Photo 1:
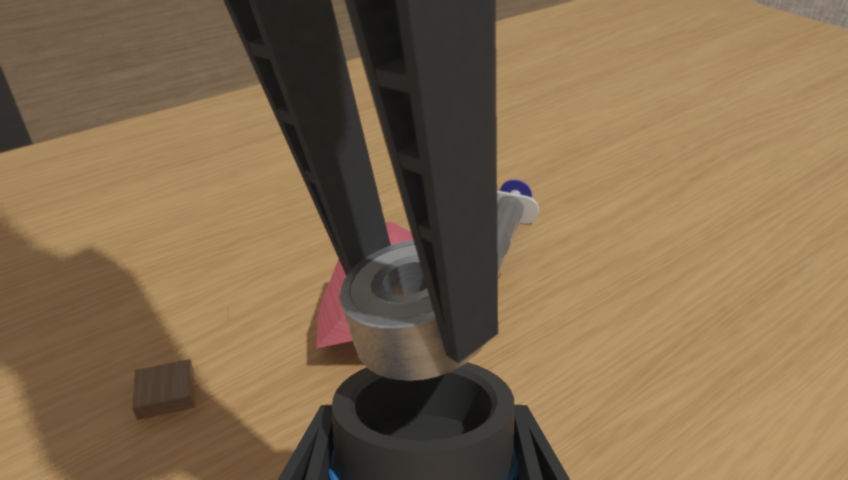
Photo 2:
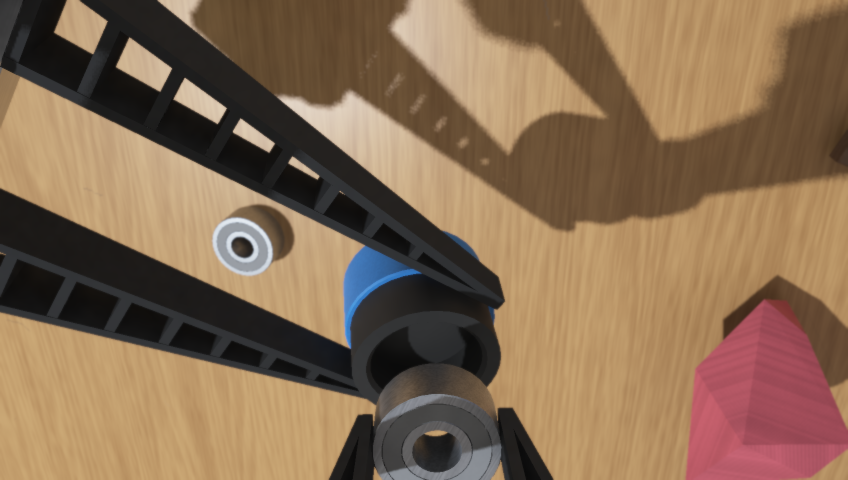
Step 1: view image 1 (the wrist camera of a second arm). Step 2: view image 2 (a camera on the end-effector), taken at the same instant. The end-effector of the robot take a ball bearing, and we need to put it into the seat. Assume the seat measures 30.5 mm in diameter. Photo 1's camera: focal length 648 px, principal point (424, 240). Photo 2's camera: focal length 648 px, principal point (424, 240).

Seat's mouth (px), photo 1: (423, 397)
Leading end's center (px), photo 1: (423, 329)
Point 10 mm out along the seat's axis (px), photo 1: (422, 356)
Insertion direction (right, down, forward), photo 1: [0.01, 0.96, 0.28]
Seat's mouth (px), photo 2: (427, 366)
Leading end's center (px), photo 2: (435, 416)
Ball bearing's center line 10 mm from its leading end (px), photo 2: (436, 441)
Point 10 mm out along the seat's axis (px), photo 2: (432, 395)
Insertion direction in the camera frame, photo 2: [-0.12, -0.60, 0.79]
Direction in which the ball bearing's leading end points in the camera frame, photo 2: [-0.01, -0.32, 0.95]
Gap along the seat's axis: 16.4 mm
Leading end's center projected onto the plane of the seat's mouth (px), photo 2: (427, 366)
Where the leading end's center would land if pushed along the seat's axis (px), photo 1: (424, 397)
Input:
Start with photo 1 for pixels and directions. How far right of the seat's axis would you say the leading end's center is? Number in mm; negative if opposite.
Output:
0.2
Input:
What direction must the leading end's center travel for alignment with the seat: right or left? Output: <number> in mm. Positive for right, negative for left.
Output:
-0.2
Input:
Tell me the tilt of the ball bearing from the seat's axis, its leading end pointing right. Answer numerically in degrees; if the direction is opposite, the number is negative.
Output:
11
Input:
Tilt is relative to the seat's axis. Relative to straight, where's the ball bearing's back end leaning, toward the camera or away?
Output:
It's leaning toward the camera.
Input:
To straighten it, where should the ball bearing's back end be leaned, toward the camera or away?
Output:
It should be leaned away from the camera.
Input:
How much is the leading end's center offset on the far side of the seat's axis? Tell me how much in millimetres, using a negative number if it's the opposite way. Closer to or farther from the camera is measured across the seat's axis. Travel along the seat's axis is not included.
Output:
0.1
